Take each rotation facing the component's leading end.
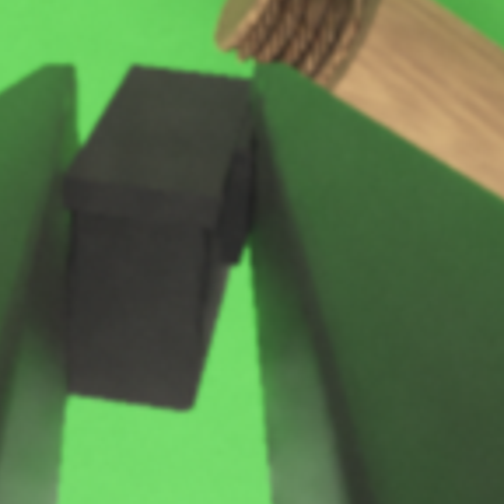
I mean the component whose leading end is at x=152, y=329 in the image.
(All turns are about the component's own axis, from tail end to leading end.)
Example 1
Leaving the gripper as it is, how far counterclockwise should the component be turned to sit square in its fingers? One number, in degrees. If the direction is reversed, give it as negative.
-9

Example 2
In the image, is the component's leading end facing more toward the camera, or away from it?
away

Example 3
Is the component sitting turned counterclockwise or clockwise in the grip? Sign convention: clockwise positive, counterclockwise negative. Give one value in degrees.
-9
